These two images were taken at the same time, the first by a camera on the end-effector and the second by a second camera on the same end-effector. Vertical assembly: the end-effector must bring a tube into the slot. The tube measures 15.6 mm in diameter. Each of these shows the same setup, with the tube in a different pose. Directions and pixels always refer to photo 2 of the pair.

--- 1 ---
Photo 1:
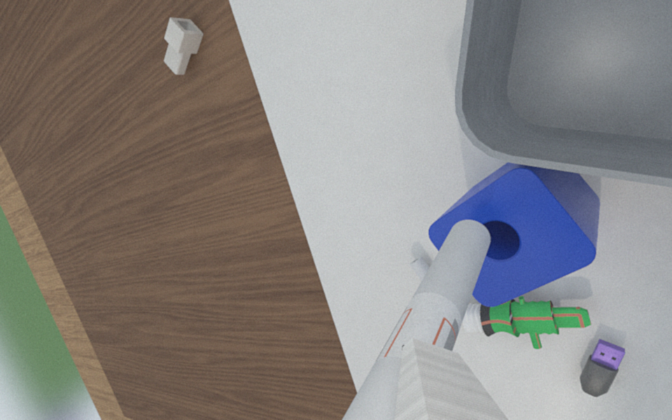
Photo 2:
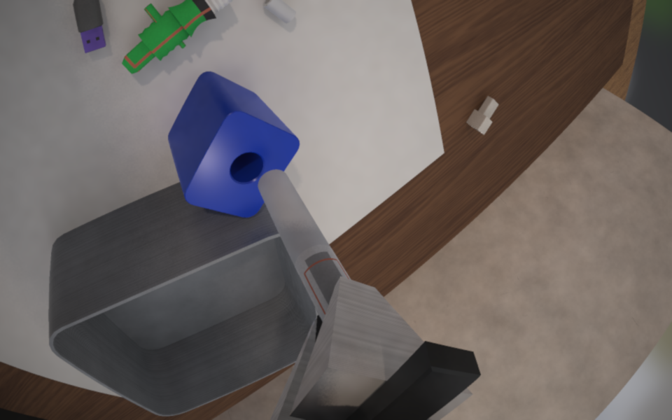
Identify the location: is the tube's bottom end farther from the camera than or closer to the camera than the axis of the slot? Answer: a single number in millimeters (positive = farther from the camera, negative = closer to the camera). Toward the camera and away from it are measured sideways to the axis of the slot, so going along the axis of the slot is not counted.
6.6
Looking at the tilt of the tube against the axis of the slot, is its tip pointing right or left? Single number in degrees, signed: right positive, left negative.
4
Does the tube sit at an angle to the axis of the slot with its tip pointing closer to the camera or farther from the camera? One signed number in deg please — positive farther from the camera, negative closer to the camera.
4

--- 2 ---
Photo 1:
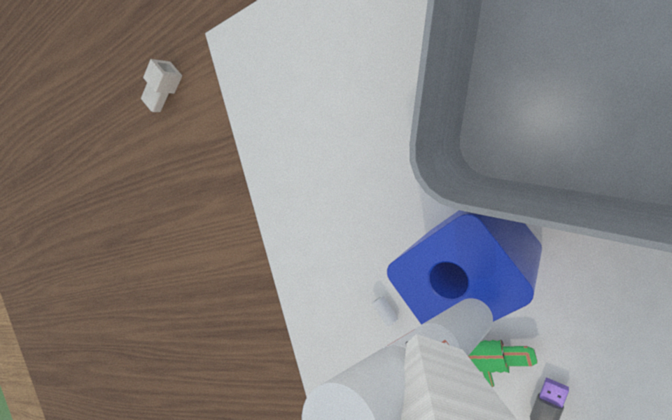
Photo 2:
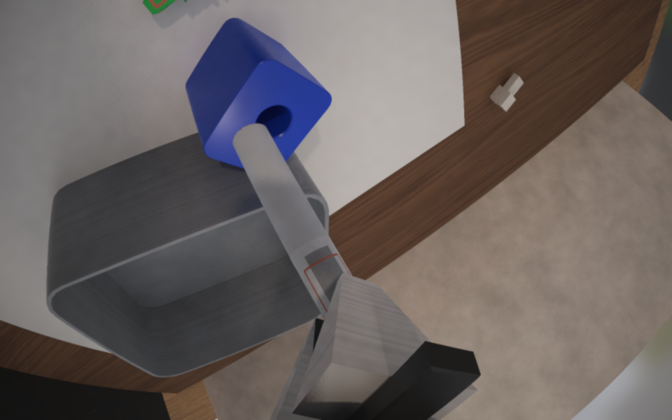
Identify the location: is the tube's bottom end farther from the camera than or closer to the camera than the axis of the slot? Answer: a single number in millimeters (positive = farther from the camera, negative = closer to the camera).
-10.8
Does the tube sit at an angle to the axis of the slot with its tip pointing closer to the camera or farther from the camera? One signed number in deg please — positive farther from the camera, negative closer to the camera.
-15

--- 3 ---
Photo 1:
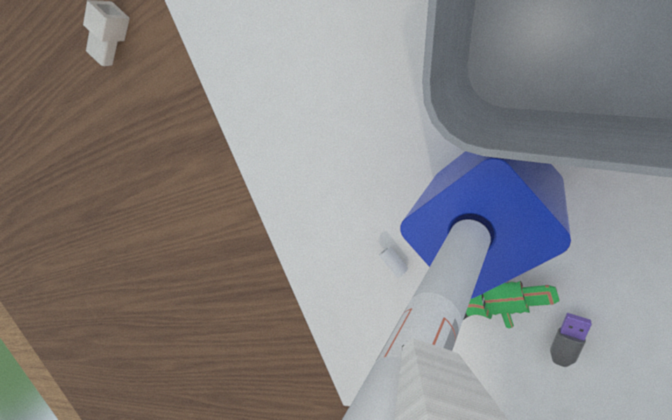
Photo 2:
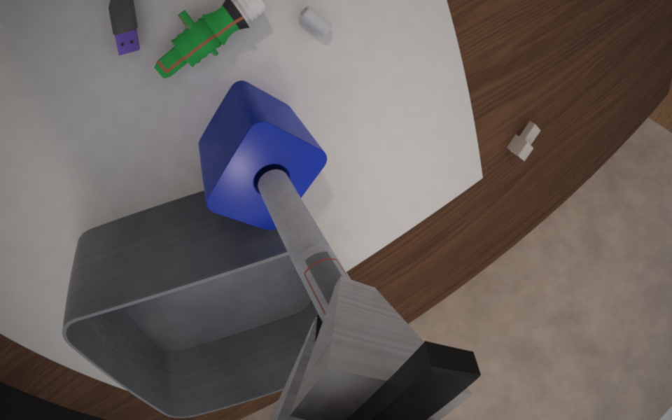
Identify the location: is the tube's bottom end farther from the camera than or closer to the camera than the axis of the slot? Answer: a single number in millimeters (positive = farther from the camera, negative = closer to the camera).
-0.2
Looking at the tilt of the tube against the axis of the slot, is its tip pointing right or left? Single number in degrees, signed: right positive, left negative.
-2
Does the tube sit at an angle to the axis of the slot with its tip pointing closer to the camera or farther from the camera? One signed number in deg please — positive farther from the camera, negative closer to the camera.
-1

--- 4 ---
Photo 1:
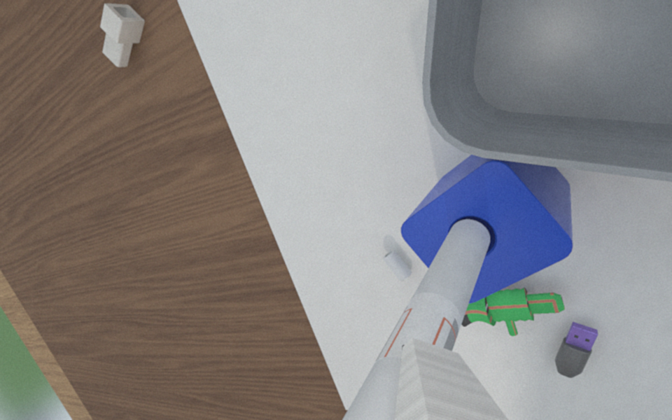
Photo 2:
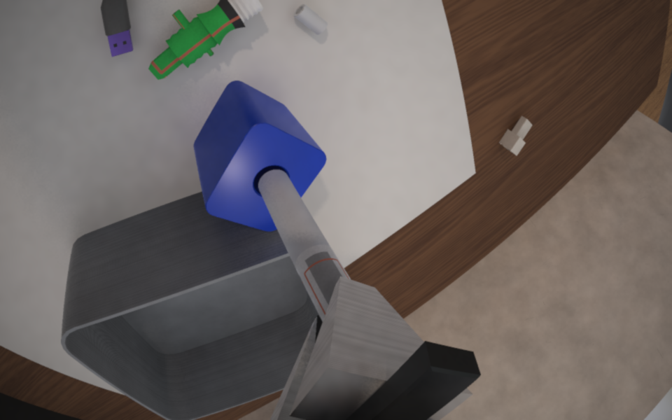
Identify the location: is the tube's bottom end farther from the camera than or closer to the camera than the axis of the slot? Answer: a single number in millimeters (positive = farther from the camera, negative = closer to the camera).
0.5
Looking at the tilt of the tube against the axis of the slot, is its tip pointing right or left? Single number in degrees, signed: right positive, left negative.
0
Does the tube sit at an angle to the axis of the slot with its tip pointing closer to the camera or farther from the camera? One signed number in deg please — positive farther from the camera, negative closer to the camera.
0

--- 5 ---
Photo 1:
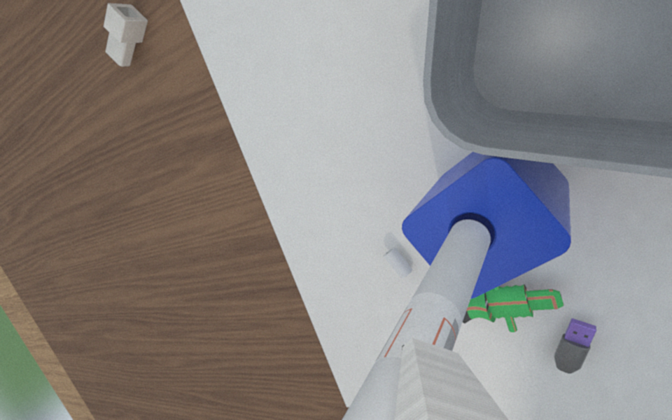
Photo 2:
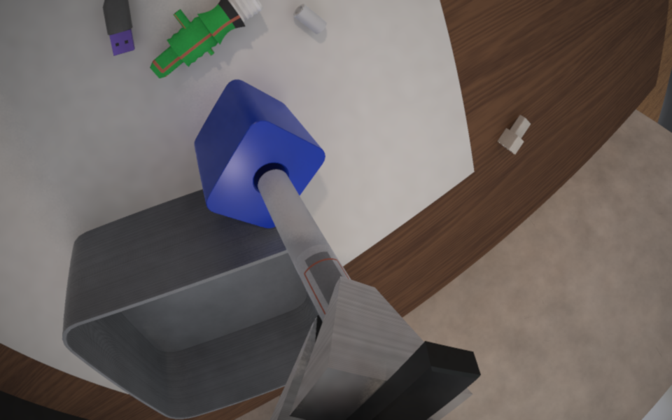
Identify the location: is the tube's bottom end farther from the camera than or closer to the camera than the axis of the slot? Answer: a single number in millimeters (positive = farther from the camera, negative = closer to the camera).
0.0
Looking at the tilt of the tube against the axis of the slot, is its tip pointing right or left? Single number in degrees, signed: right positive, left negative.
0
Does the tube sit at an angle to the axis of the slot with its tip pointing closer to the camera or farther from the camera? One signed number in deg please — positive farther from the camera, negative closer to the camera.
0

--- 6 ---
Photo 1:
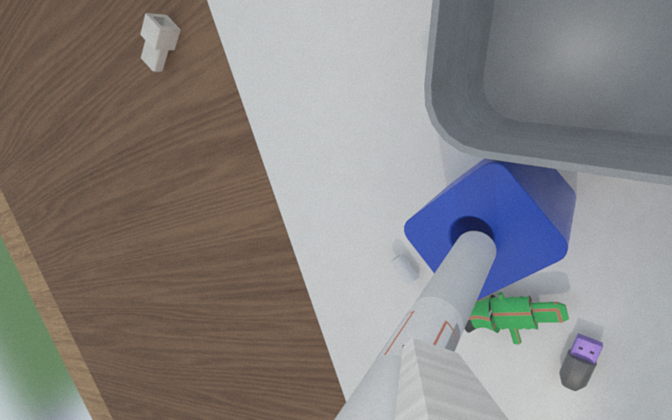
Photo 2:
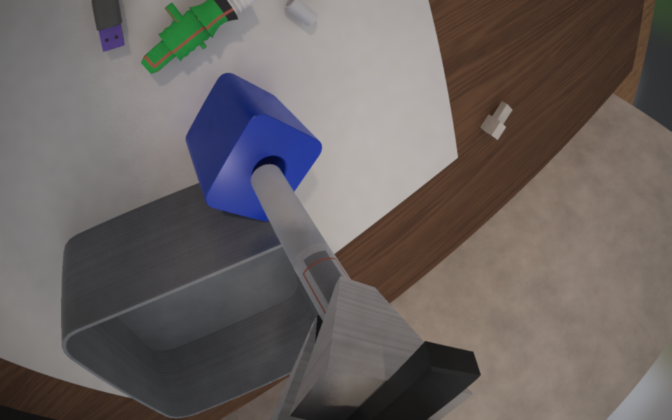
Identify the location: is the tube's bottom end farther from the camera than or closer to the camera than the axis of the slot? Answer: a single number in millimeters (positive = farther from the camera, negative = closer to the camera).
-2.9
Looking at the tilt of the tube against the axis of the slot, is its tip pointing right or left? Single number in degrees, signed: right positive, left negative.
2
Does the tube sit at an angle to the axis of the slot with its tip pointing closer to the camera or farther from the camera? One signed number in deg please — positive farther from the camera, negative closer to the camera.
0
